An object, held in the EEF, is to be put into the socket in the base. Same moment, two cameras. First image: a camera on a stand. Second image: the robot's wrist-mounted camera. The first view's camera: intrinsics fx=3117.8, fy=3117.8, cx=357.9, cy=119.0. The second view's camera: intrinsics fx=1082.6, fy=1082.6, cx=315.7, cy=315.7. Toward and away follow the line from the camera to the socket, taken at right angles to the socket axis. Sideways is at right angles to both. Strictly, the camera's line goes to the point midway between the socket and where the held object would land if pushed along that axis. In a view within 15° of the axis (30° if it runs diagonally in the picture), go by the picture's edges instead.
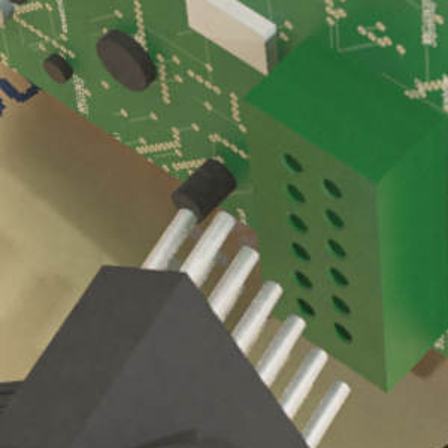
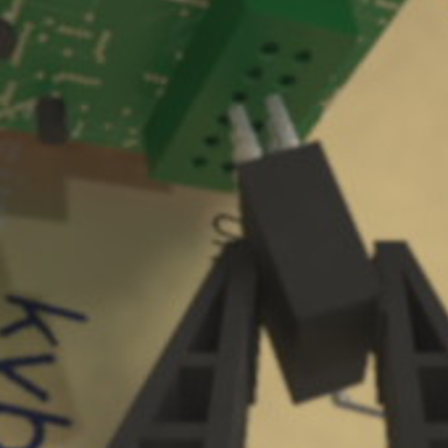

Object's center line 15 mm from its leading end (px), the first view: (193,416)
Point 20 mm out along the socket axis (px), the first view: (187,381)
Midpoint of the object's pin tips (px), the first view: (266,302)
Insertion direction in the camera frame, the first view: [0.64, -0.63, 0.45]
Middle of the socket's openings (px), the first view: (317,251)
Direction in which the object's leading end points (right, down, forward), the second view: [-0.34, -0.86, 0.37]
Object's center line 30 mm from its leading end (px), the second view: (329,340)
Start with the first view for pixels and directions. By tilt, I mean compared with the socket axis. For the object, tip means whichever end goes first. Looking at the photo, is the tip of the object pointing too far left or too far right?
It's pointing too far left.
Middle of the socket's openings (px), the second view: (247,113)
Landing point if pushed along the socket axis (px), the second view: (247,113)
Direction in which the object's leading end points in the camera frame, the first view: [0.46, -0.72, 0.52]
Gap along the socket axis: 8.0 mm
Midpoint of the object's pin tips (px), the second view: (255,157)
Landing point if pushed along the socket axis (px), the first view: (317,251)
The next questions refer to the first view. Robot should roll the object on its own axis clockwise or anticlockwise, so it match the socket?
clockwise
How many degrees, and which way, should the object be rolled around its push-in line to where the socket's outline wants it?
27° clockwise.
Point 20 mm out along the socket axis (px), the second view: (268,226)
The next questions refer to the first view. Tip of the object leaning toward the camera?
No
